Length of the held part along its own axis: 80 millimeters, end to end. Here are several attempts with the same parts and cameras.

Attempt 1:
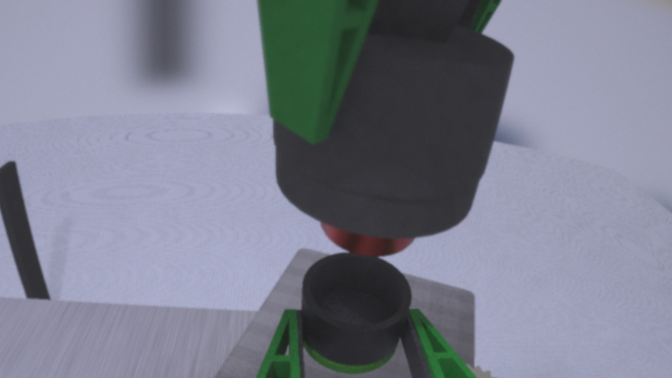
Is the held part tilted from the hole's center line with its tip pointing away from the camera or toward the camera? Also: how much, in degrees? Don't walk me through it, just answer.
0.0 deg

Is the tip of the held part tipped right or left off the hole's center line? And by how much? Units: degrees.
0.0 deg
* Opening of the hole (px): (357, 288)

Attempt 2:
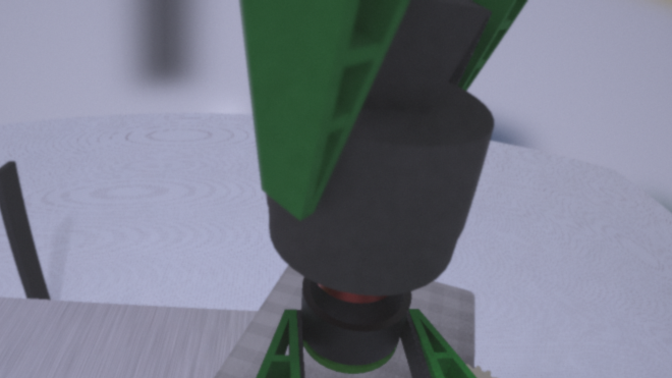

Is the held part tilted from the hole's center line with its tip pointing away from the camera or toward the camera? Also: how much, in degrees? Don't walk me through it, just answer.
0.0 deg

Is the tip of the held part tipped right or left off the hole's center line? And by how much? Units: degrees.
0.0 deg
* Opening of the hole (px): (357, 288)

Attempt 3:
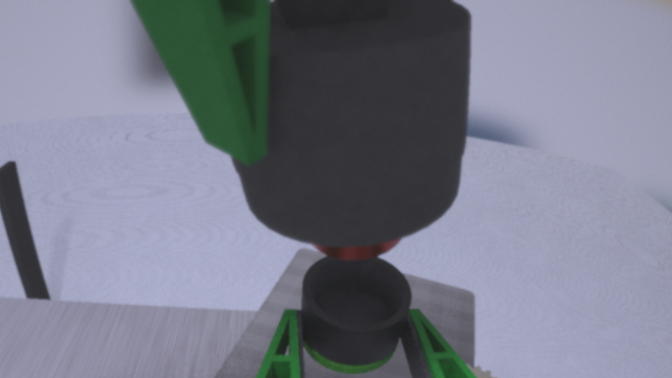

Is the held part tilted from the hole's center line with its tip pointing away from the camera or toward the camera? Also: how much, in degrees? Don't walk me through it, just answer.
Away, 4.7 deg

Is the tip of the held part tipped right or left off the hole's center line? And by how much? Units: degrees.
Right, 9.3 deg
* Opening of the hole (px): (357, 288)

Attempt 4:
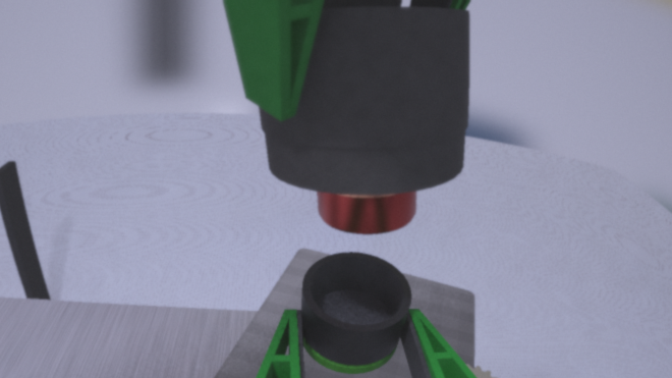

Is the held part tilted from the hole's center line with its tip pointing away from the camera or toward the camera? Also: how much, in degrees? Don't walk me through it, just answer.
Toward, 8.8 deg

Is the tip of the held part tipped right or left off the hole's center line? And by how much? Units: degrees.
Right, 8.5 deg
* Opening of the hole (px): (357, 288)
